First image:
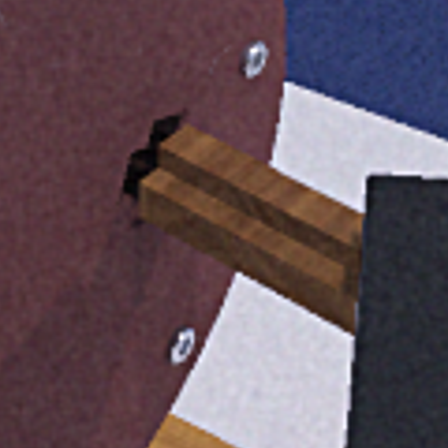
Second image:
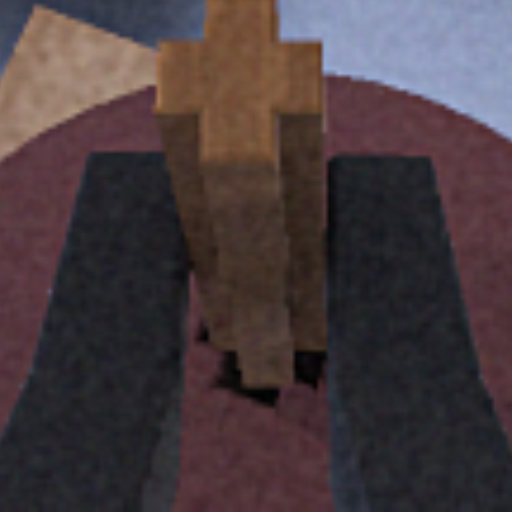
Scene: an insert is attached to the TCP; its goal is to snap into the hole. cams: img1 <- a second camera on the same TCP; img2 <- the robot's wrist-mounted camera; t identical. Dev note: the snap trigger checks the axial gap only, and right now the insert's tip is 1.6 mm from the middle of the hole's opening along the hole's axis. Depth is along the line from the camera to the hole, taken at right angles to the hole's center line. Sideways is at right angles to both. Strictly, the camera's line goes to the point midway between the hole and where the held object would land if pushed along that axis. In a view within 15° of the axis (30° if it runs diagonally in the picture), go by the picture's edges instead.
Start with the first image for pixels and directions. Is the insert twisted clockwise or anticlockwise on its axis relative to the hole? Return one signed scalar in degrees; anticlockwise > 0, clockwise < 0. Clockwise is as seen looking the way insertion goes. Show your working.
Across its leading end, its midline runs from x=137, y=198 to x=202, y=149
Matched to the hole, that would run from x=139, y=183 to x=200, y=164
So it's rolled about 20° anticlockwise
Answer: 20

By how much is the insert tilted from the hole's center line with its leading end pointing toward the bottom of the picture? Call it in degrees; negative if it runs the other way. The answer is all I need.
-1

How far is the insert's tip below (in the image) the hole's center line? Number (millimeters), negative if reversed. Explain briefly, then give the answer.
Leading end at x=171, y=173, hole at x=158, y=168
Gap along the axis ≈ 1.6 mm
Pushed straight in, it lands at x=159, y=168
Its miss has a component of 1.4 px toward the top of the picture
Scale that way ≈ 9.78 px/mm
Offset = 1.4 / 9.78 = 0.1 mm
Answer: -0.1

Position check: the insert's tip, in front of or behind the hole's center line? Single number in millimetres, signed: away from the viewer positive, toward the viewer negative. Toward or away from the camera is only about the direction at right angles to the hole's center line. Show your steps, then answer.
The first image: leading end at x=171, y=173, hole at x=158, y=168
The second image: leading end at x=269, y=323, hole at x=268, y=331
Let g be the gap along the axis, d the offset away from the first image's camera, and s the offset downward in the first image
s ≈ -0.1 mm
In the first image it looks 1.5 mm out along the axis: 0.87 g + 0.49 d = 1.5
In the second image it looks 0.1 mm across the axis (right is positive): 0.7 d + 0.71 s = 0.1
Solving: g = 1.6 mm, d = 0.2 mm
Answer: 0.2

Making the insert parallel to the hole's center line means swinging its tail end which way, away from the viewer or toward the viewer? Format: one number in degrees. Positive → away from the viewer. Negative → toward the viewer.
4

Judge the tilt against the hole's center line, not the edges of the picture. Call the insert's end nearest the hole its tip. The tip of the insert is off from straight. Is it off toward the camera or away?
away
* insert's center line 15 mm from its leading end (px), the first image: x=277, y=230
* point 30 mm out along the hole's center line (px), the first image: x=390, y=283
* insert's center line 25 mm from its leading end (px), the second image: x=261, y=257
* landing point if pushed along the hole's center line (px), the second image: x=269, y=328

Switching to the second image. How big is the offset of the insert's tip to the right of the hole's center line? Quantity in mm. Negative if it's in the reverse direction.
0.1
